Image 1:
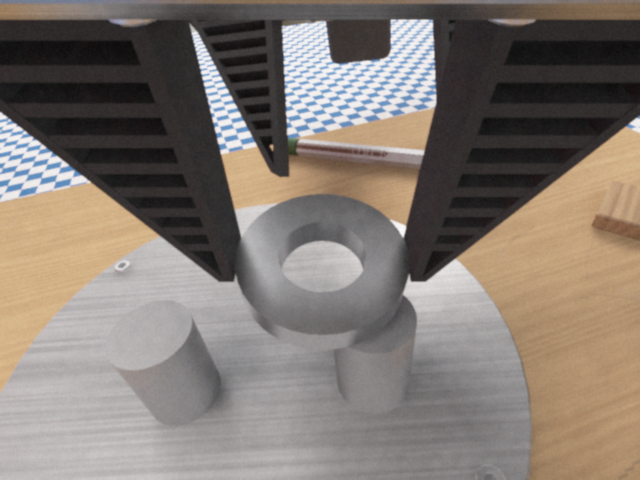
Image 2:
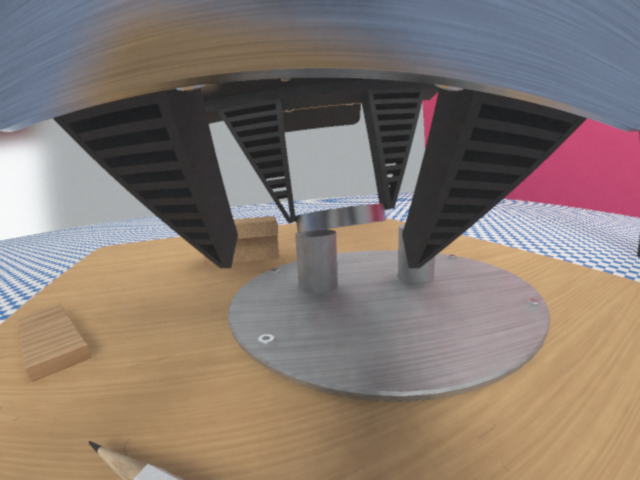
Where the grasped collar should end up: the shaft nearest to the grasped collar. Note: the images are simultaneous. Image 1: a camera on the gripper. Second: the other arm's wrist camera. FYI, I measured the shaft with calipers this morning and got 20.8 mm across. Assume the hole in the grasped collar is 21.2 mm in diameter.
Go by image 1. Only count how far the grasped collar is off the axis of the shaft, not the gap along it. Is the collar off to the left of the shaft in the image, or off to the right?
It's off to the left.
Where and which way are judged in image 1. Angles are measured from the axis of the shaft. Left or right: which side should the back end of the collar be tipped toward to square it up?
Left
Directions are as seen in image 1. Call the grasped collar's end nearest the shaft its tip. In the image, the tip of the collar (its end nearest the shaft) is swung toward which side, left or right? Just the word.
left
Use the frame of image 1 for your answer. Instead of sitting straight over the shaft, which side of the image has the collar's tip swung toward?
Left
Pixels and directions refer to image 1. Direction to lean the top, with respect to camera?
Away from the camera.
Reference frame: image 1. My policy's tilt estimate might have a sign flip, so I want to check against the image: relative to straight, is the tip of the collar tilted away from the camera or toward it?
The tip is tilted away from the camera.
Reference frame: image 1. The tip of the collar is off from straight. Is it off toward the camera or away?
away
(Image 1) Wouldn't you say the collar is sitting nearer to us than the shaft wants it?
No
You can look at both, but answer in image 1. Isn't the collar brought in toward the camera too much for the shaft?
No
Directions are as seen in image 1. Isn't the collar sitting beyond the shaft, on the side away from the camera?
Yes
